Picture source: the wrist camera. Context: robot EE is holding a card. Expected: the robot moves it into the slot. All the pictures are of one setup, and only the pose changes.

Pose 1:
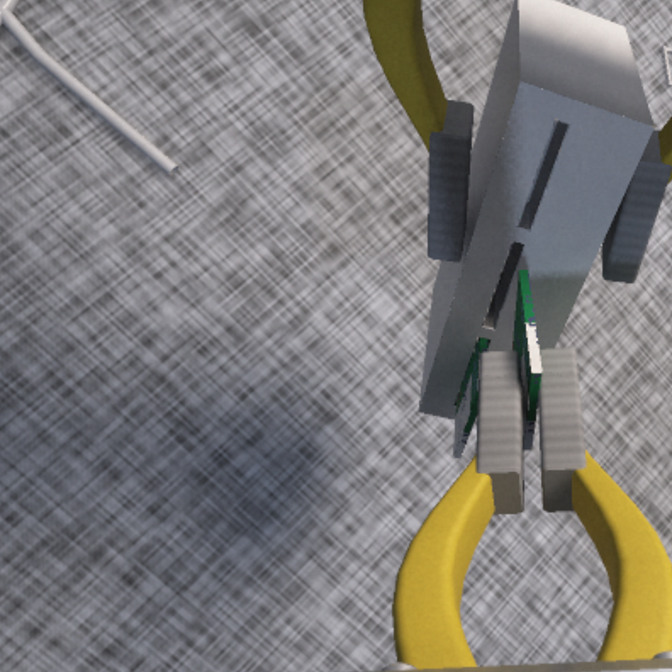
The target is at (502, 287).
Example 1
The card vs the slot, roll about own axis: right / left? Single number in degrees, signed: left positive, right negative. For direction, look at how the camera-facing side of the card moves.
14
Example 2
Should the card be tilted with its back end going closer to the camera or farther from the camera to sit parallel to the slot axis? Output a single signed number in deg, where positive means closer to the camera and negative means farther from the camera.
4
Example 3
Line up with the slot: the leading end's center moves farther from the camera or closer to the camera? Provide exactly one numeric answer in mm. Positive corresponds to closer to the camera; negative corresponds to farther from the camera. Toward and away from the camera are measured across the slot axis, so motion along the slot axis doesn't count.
2

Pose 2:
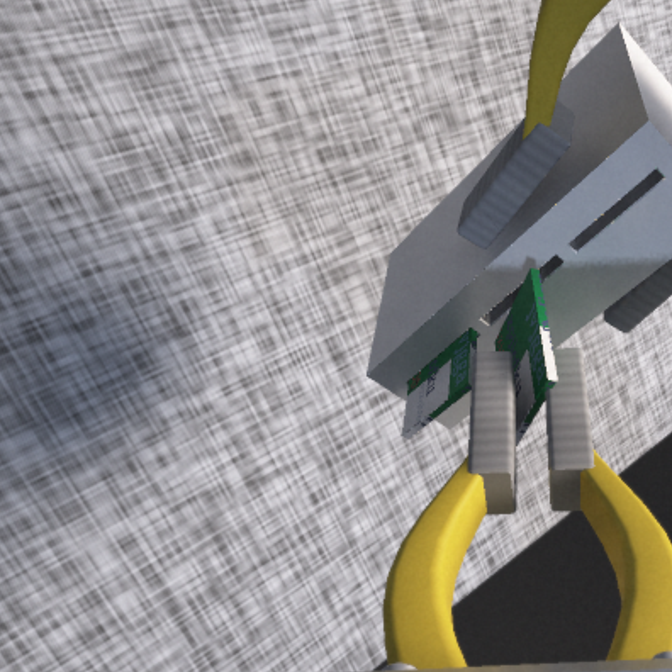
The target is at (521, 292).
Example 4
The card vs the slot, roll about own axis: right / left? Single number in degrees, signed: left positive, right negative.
25
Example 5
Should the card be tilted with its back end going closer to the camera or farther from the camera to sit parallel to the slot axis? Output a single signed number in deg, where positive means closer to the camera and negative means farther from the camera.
9
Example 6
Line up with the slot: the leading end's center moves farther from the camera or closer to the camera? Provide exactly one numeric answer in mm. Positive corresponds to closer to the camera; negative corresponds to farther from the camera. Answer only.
1

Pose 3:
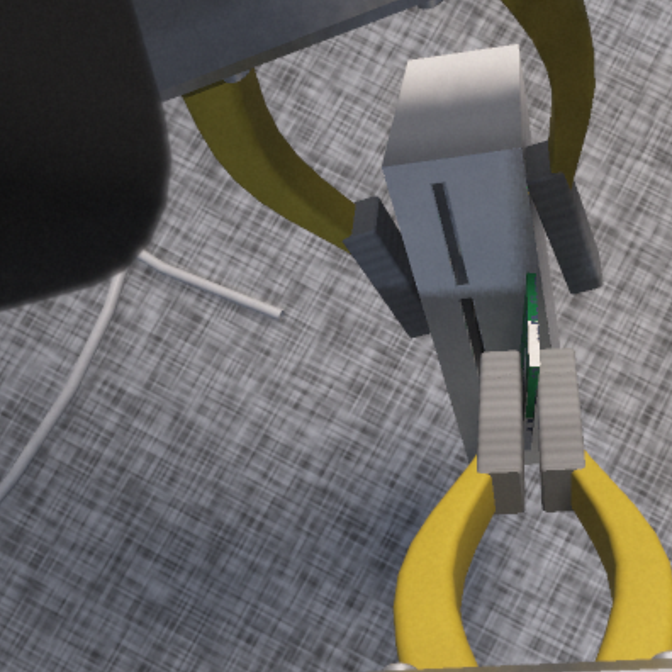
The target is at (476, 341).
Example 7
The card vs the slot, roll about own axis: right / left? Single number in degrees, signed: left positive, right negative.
-12
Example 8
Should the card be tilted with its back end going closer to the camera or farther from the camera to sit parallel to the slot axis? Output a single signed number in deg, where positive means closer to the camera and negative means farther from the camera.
0
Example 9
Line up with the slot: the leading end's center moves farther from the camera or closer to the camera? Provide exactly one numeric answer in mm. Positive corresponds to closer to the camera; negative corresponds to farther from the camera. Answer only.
-9
